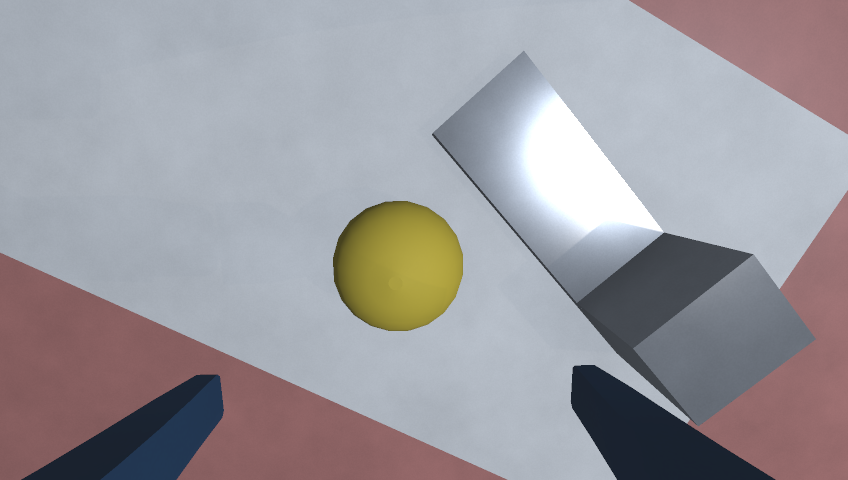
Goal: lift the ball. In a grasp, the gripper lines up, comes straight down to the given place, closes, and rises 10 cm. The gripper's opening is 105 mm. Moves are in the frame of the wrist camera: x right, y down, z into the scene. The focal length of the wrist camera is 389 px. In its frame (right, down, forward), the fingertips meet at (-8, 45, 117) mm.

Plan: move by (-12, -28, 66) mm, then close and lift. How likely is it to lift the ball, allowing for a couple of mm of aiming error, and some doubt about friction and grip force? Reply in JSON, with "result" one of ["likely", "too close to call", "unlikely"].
{"result": "likely"}
